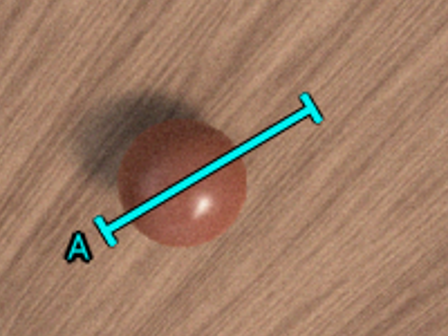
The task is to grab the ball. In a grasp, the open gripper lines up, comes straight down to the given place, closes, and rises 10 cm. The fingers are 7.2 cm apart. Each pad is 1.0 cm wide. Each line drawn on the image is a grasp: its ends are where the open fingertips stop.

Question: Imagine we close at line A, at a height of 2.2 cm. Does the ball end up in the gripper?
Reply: Yes
